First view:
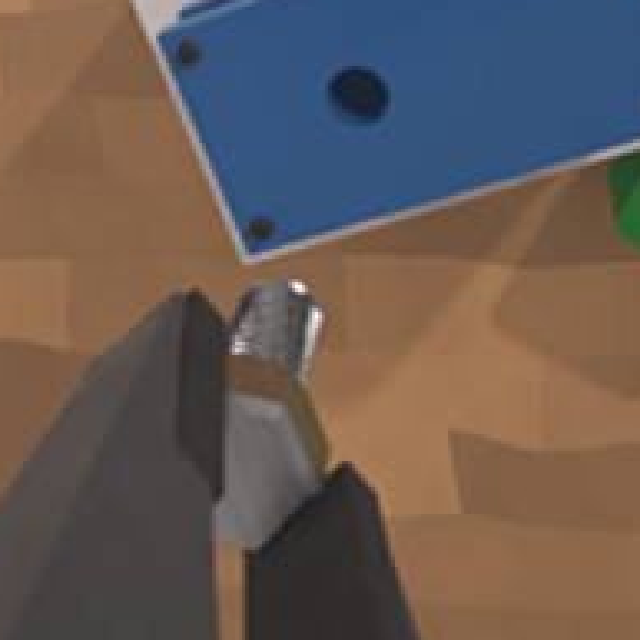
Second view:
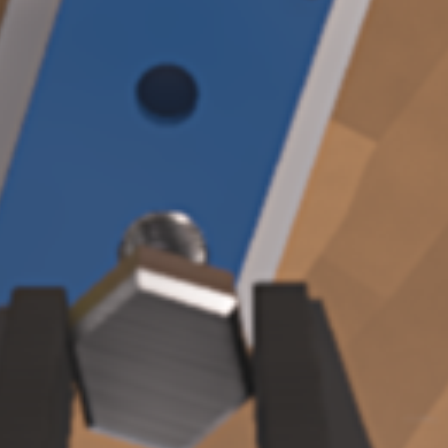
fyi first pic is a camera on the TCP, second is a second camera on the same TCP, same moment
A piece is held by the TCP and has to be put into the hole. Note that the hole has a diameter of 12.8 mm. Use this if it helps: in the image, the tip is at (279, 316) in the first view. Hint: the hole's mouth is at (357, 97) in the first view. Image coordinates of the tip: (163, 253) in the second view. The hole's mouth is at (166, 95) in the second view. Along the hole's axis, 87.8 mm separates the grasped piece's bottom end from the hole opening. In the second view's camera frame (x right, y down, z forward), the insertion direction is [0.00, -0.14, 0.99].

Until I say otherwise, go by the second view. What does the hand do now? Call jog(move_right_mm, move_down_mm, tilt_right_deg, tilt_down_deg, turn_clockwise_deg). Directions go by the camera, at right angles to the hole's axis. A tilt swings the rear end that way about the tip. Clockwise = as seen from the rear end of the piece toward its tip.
jog(0.0, 0.2, 0, 0, 0)
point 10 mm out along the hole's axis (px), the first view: (351, 114)
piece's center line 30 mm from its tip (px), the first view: (231, 450)
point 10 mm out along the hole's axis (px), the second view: (166, 107)
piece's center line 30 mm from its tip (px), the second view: (160, 351)
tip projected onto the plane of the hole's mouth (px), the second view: (166, 94)
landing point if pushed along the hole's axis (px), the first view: (356, 97)
